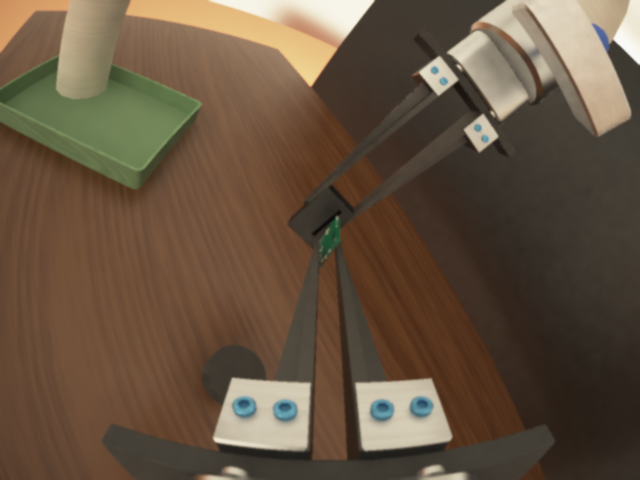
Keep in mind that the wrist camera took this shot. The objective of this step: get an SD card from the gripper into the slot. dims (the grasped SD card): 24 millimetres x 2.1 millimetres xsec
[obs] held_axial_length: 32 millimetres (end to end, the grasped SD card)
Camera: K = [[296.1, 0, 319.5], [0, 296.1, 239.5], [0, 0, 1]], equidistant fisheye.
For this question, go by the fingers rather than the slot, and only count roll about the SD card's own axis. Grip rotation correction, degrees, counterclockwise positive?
+32°
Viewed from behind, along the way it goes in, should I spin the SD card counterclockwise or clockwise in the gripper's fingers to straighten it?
counterclockwise
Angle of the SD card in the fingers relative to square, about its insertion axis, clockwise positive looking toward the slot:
+32°
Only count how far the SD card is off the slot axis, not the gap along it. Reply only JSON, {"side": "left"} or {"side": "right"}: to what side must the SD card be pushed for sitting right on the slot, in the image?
{"side": "left"}
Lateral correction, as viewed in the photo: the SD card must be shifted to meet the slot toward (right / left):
Left
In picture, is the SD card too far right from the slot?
Yes
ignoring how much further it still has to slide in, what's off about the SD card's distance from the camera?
it's too far
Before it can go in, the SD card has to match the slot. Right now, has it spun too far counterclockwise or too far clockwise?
counterclockwise
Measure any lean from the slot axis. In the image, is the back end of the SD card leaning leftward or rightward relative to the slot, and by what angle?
Rightward, 2°
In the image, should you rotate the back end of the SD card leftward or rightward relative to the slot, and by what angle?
Leftward, 2°
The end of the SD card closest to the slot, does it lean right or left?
It leans left.
